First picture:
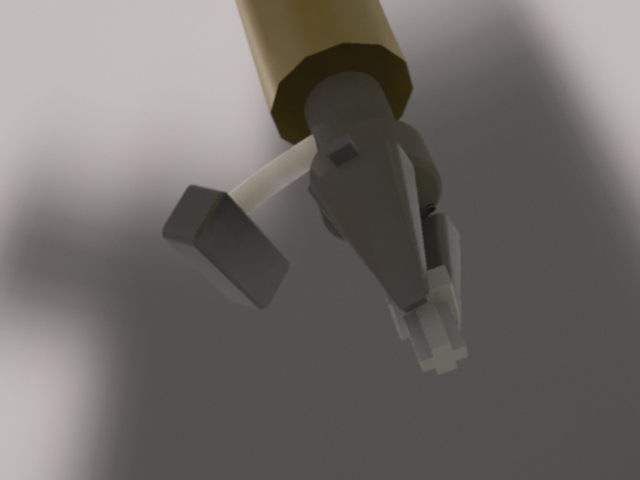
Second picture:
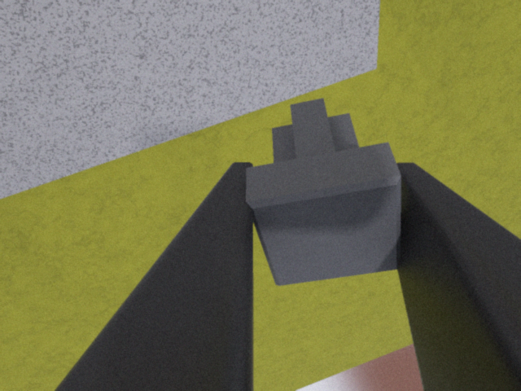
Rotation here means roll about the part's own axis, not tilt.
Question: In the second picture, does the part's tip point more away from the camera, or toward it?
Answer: away
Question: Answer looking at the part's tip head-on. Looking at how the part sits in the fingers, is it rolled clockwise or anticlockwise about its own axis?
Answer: clockwise
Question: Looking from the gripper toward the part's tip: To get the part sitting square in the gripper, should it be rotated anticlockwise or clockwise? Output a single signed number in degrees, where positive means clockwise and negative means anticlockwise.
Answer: 14
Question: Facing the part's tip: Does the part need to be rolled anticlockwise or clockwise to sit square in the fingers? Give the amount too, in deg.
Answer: anticlockwise, 14 degrees
